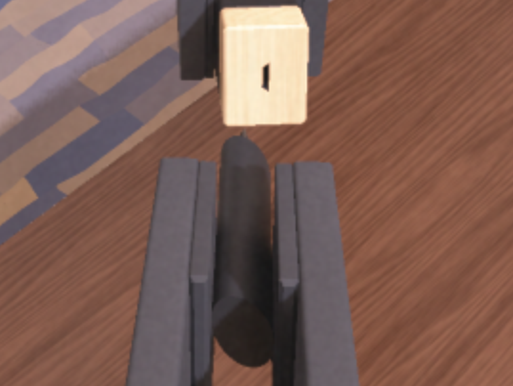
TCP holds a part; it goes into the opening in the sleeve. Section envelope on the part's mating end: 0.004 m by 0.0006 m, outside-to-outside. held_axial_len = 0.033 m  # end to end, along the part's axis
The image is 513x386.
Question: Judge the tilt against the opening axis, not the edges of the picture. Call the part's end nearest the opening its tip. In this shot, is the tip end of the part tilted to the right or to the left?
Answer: It's tilted to the right.

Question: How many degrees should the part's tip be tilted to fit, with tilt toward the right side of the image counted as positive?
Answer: -8°

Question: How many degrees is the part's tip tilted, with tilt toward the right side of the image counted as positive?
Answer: 8°

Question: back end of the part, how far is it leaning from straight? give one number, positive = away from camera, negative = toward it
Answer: +5°

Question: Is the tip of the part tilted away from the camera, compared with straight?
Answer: No

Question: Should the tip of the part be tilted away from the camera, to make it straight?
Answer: Yes

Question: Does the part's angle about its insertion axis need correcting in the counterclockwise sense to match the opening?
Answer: No.

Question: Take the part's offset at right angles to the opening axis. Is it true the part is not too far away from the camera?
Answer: Yes

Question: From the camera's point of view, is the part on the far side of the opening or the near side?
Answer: The near side

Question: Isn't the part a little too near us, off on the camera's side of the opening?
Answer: Yes

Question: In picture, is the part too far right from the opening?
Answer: No
